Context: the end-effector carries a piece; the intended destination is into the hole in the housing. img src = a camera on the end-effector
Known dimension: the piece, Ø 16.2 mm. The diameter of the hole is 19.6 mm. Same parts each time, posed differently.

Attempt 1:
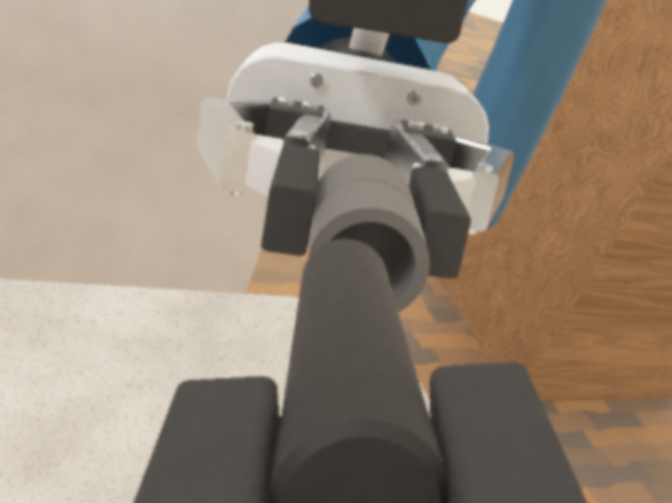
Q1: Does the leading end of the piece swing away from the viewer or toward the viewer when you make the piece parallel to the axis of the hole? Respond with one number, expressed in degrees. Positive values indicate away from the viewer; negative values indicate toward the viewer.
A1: -9
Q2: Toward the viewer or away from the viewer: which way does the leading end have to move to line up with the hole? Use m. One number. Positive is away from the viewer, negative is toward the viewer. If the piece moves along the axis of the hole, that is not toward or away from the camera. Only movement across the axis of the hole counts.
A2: +0.0031
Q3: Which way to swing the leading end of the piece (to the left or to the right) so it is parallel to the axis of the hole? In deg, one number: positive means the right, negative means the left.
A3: +1
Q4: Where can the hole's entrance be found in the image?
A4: [368, 265]
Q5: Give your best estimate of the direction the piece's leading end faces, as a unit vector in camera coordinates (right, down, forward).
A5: [-0.09, -0.14, 0.99]

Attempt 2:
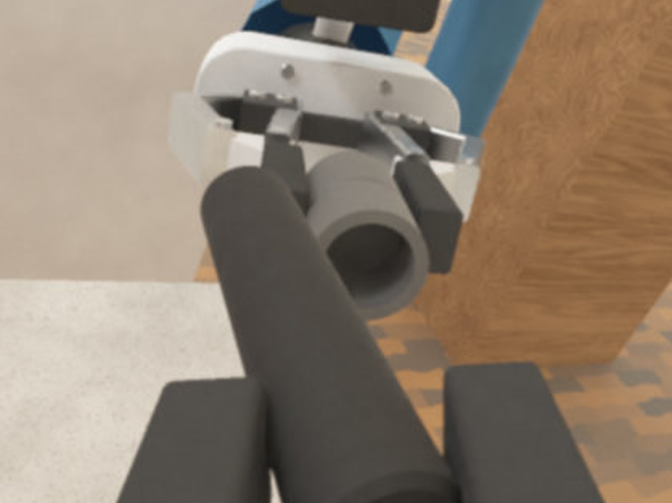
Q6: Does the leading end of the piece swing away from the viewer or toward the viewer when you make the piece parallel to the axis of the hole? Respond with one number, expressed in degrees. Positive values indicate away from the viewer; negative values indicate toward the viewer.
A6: +5
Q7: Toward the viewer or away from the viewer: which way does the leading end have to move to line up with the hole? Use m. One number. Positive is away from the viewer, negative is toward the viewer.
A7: +0.0217
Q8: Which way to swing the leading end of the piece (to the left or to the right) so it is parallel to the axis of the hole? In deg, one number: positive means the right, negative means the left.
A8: +11
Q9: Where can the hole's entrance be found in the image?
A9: [368, 267]
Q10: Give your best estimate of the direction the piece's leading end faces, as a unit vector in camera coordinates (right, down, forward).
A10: [-0.35, -0.39, 0.85]

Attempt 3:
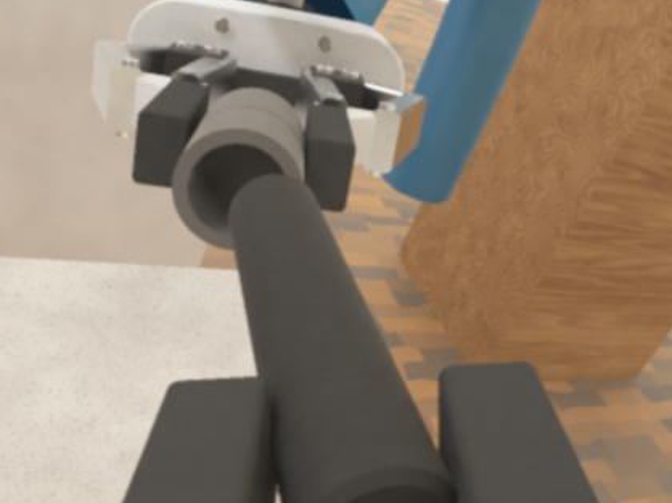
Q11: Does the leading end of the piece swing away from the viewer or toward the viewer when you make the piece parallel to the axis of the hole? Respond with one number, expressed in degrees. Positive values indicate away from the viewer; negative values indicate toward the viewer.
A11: +1
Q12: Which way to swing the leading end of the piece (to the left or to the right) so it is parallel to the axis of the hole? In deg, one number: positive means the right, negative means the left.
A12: +10
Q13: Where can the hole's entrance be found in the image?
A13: [238, 191]
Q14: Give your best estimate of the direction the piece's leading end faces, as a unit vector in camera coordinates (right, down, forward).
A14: [-0.28, -0.36, 0.89]

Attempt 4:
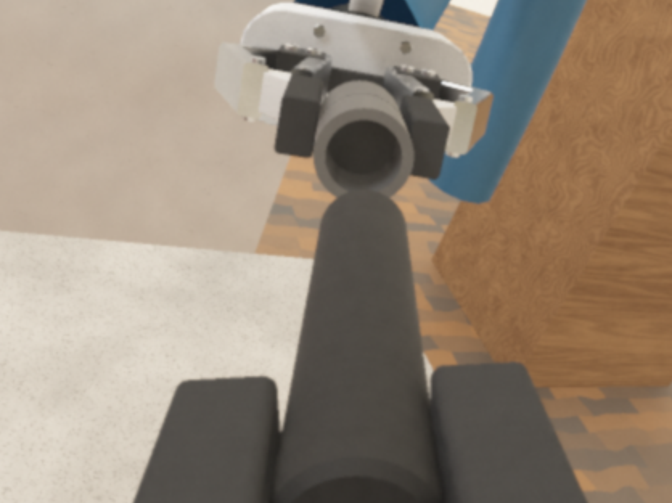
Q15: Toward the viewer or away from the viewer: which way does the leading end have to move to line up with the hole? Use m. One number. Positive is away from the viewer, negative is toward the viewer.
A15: +0.0002
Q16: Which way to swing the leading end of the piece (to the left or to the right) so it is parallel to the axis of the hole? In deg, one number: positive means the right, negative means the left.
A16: -2
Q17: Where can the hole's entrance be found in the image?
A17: [363, 157]
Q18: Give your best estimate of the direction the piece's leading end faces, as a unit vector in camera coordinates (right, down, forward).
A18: [-0.04, -0.31, 0.95]
